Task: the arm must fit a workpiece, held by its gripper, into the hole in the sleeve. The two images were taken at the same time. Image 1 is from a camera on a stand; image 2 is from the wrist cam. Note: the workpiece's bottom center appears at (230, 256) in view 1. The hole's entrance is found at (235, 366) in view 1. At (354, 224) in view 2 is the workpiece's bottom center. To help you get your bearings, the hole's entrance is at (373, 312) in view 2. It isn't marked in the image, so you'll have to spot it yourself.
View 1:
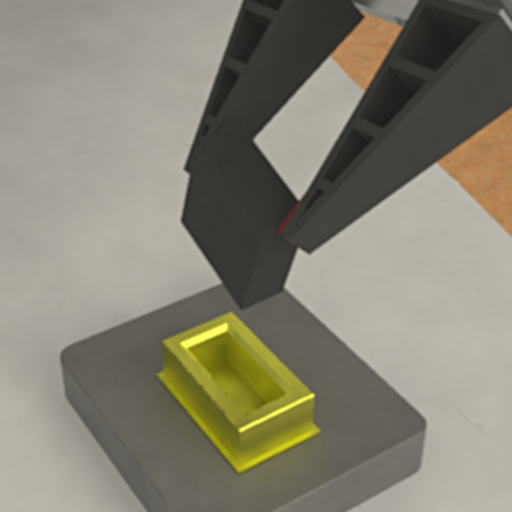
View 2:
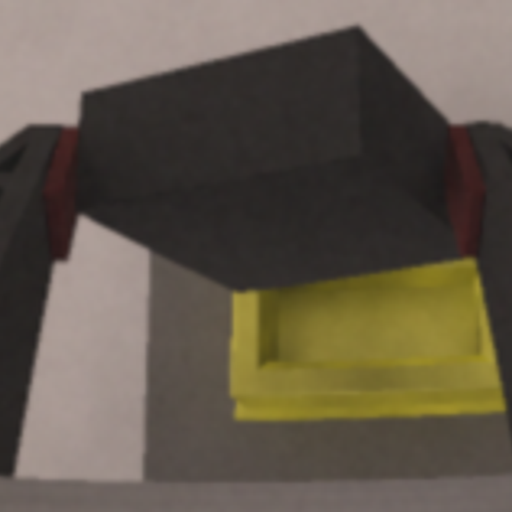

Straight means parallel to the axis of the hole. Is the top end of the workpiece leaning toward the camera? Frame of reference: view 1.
Yes
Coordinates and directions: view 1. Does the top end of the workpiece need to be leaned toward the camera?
No
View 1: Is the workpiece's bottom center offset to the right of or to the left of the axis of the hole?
left
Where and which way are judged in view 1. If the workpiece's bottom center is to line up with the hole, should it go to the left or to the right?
right
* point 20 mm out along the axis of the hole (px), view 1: (235, 323)
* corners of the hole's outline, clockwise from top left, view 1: (186, 344), (226, 327), (287, 390), (245, 410)
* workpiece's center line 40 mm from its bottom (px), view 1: (251, 179)
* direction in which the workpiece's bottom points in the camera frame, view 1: [-0.17, 0.59, 0.79]
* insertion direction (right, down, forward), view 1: [0.00, 0.81, 0.58]
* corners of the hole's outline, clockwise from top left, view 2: (267, 271), (477, 262), (482, 352), (267, 360)
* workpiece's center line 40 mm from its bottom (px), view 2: (215, 126)
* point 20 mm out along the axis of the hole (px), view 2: (367, 285)
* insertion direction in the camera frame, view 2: [0.12, 0.43, 0.90]
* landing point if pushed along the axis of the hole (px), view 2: (371, 304)
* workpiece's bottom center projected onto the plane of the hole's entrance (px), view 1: (232, 369)
